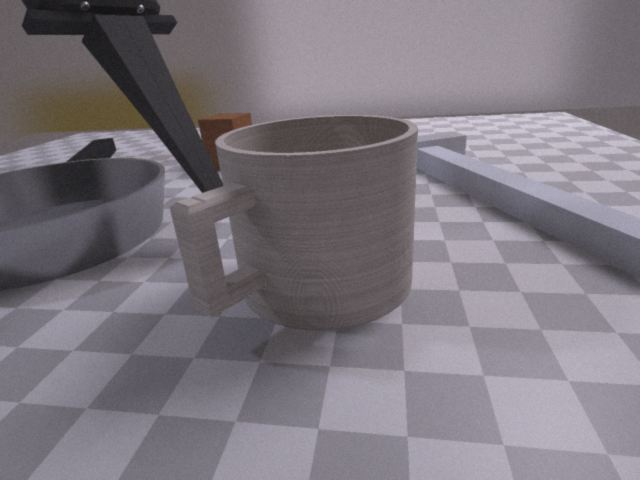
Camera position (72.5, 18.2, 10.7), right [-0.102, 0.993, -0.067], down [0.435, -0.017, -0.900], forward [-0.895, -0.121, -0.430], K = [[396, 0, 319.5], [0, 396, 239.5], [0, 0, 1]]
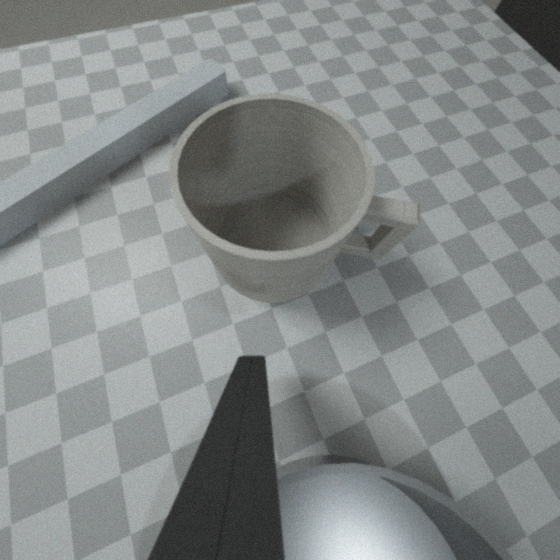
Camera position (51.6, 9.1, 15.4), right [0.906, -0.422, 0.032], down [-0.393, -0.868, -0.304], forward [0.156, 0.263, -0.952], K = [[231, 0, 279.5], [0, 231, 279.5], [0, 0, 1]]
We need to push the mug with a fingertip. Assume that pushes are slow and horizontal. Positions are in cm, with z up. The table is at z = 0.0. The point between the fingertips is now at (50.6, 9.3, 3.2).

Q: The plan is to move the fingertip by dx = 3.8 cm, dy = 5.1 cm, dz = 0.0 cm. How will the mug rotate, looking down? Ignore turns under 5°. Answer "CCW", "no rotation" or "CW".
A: no rotation

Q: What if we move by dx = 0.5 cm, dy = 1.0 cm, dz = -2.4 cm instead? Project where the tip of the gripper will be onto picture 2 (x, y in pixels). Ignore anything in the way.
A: (256, 339)

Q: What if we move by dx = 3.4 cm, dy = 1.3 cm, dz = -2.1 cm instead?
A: (297, 314)
